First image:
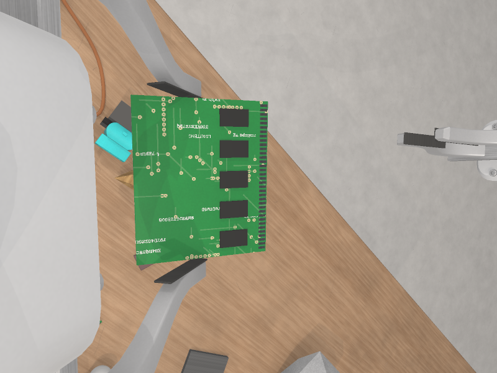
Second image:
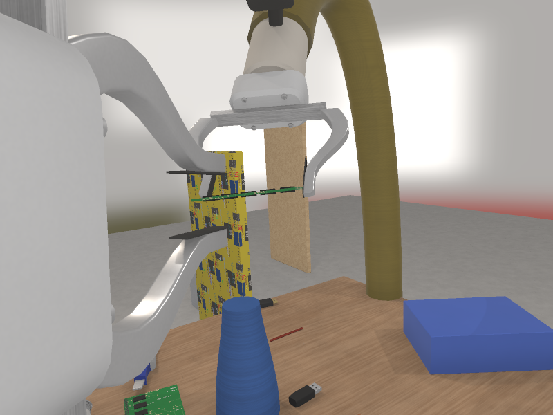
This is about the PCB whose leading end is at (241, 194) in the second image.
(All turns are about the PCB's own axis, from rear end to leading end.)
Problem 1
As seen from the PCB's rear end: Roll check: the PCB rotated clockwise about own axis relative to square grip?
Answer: Yes
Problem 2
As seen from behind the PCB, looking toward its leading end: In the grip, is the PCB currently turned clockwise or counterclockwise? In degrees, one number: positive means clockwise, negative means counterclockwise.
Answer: 5
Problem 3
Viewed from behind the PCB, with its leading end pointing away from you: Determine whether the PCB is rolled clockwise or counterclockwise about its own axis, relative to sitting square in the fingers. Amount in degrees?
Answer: 5° clockwise
